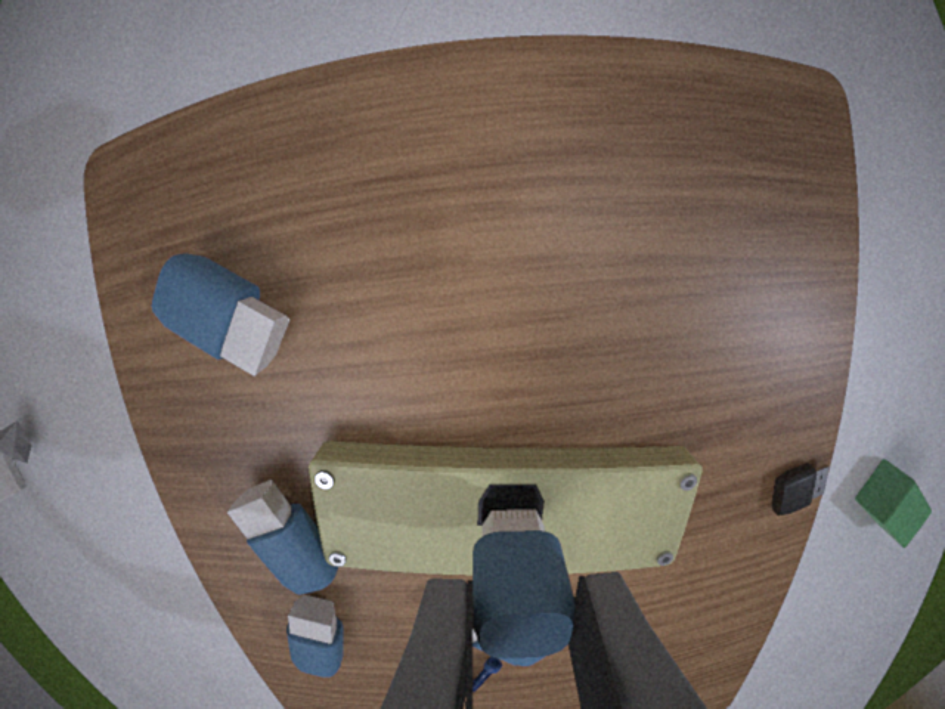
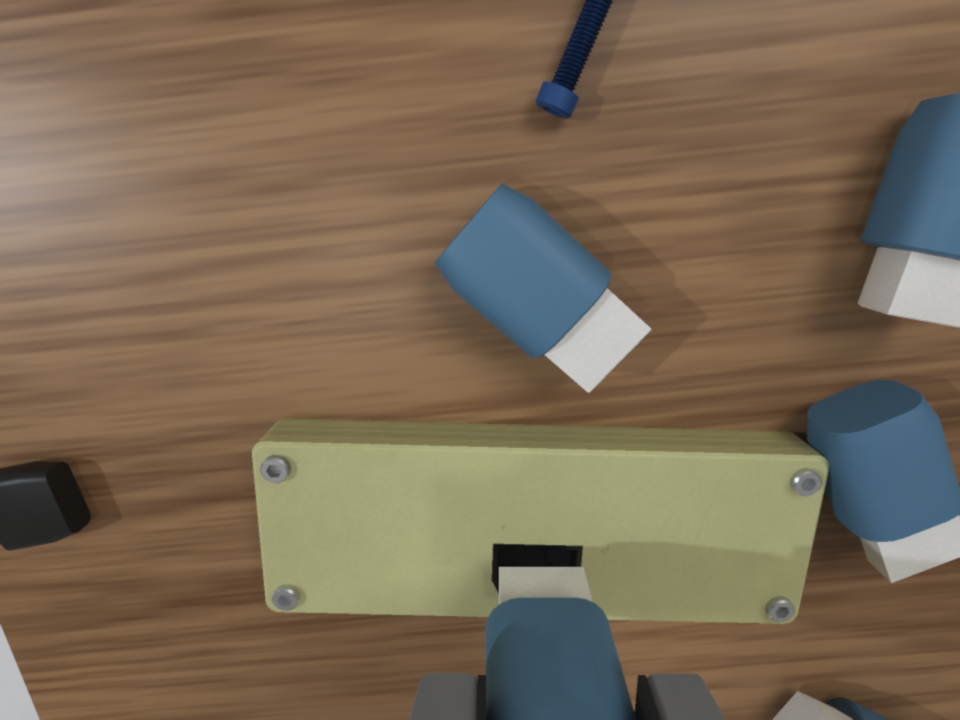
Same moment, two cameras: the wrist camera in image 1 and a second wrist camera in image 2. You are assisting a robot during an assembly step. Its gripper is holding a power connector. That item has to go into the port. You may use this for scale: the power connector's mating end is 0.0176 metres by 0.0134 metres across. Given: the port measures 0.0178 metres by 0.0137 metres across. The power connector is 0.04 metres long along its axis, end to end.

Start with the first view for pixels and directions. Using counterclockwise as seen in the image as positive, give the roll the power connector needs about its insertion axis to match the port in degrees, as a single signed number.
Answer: -2
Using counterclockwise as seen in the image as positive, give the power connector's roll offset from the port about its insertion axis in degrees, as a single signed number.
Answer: 2
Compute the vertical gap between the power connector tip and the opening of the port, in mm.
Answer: 8.7 mm
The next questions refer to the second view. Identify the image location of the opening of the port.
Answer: (536, 575)
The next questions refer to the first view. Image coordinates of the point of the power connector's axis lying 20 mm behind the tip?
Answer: (518, 576)
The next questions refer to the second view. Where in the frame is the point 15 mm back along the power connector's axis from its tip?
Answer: (547, 647)
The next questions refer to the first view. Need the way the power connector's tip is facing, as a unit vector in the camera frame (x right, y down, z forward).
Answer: [0.00, -0.28, 0.96]
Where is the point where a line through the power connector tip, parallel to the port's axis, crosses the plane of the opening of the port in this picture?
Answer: (510, 510)
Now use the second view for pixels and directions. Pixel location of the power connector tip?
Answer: (540, 593)
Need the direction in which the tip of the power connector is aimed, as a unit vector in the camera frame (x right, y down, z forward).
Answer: [0.00, -0.28, 0.96]
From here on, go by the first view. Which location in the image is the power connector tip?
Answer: (512, 528)
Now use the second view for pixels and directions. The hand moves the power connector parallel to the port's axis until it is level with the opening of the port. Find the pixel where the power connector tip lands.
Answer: (536, 567)
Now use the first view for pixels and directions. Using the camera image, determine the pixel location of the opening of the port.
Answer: (511, 505)
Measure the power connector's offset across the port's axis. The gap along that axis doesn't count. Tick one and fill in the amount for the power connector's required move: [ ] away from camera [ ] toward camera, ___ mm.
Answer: Toward camera, 2.0 mm
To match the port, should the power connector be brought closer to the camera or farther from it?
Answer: Closer
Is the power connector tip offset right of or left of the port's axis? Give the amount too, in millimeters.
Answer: Left, 0.4 mm
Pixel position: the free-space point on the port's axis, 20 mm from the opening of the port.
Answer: (516, 548)
